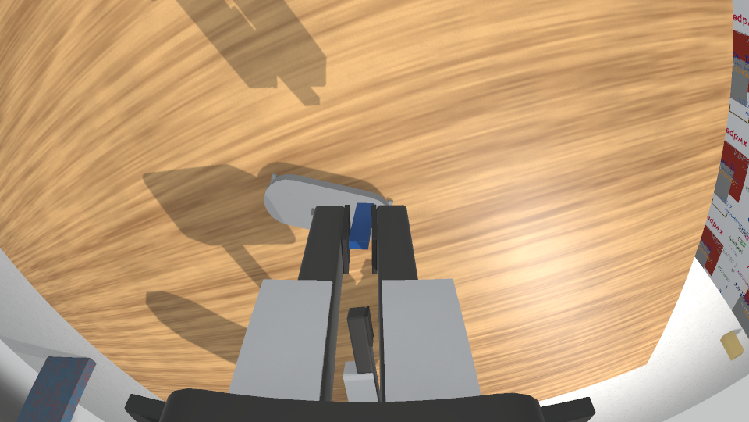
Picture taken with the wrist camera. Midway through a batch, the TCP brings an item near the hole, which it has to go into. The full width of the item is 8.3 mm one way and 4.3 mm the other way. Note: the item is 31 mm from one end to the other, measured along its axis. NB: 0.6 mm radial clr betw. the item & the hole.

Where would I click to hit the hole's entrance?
(318, 213)

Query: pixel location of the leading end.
(365, 206)

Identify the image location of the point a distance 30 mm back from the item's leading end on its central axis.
(358, 243)

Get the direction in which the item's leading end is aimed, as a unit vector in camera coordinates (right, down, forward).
[0.08, -0.53, 0.85]

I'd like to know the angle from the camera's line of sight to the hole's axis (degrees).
38°

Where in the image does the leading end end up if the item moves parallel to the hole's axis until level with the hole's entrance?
(368, 173)

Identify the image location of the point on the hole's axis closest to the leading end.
(310, 247)

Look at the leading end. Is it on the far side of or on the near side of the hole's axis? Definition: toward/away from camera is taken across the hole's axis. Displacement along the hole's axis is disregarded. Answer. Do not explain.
Near side

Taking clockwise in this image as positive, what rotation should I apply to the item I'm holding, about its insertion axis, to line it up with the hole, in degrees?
+15°

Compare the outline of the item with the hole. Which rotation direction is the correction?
Clockwise

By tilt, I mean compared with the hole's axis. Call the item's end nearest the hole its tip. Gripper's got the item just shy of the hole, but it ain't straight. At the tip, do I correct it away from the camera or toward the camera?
Toward

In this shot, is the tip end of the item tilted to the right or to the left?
It's tilted to the right.

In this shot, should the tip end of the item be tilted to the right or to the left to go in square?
It should be tilted to the left.
